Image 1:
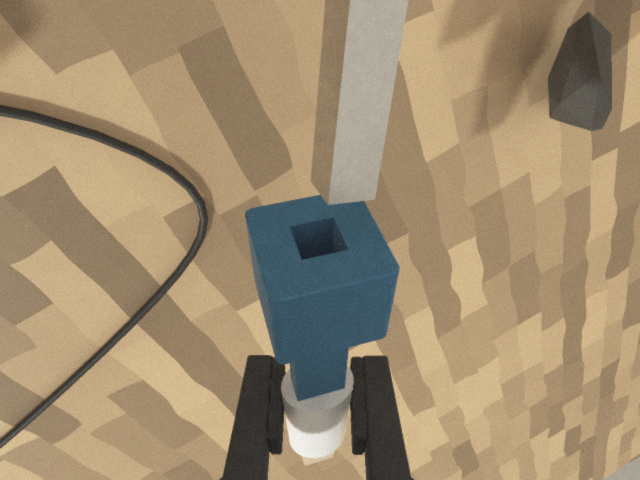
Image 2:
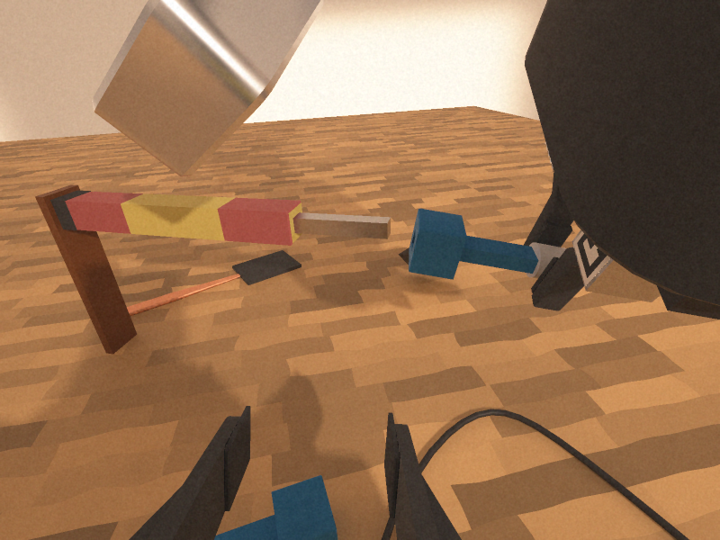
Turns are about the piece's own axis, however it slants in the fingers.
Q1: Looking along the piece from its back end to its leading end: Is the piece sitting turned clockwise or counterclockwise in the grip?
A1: Clockwise

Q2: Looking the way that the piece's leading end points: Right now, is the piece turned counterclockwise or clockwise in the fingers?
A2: Clockwise
